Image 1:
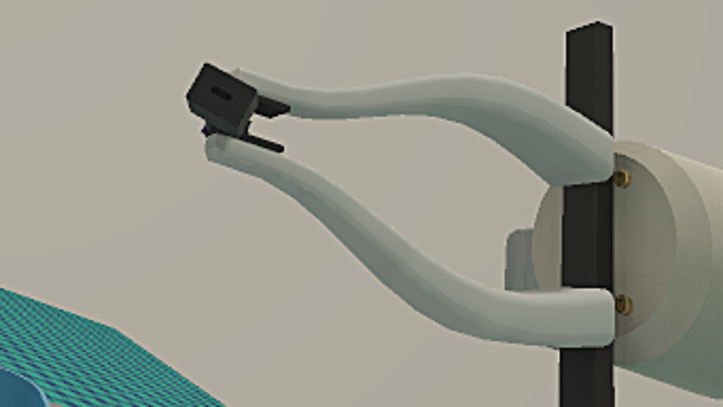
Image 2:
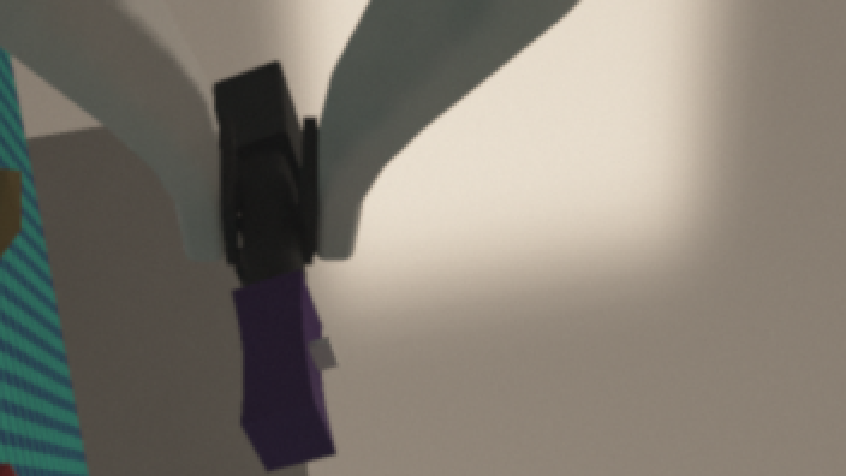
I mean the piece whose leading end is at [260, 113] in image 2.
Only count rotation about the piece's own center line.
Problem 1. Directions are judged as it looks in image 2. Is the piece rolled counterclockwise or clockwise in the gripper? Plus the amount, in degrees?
counterclockwise, 18°
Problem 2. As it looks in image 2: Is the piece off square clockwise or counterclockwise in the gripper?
counterclockwise
